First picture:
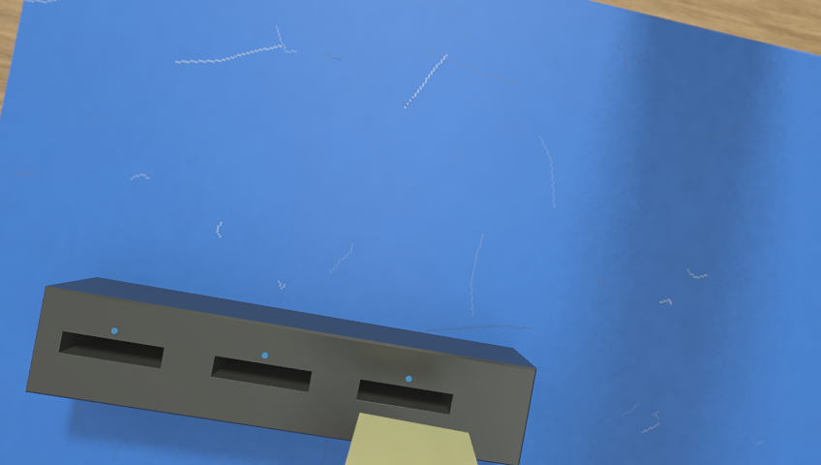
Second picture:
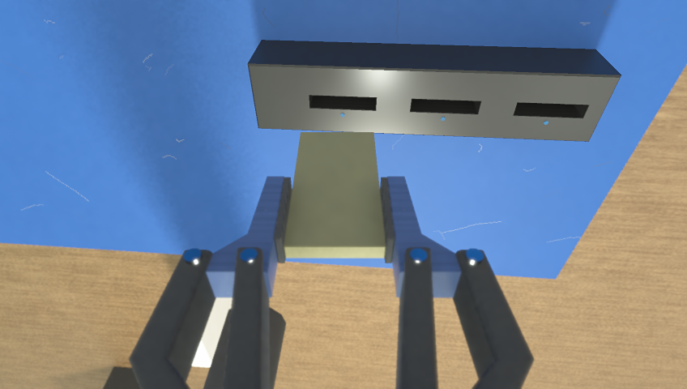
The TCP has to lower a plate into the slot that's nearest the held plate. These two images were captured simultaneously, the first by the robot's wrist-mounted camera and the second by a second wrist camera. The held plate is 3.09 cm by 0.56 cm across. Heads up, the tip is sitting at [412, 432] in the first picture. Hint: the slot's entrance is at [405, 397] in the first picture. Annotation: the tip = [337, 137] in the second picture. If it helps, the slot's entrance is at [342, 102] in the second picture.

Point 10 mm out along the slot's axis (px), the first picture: [407, 408]
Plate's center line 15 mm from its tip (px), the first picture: [412, 457]
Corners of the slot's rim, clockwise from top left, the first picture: [360, 379], [453, 394], [449, 414], [356, 399]
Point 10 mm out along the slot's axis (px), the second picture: [340, 113]
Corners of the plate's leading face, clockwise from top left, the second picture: [300, 131], [373, 131], [373, 142], [301, 142]
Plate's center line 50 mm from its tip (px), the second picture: [335, 221]
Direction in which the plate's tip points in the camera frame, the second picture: [0.00, -0.66, 0.75]
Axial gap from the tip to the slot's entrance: 29 mm
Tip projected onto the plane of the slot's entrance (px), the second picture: [342, 103]
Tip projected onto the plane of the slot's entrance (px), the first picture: [405, 396]

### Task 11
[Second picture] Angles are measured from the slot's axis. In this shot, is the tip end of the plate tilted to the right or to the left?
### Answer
It's tilted to the left.

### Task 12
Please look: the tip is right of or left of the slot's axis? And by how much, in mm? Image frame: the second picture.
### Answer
0 mm

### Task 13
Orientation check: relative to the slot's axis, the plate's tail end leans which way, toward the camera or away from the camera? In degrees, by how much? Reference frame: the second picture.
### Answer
Toward, 1°

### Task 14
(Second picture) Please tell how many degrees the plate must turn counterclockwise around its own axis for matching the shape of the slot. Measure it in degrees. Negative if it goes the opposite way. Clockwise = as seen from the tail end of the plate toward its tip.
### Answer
0
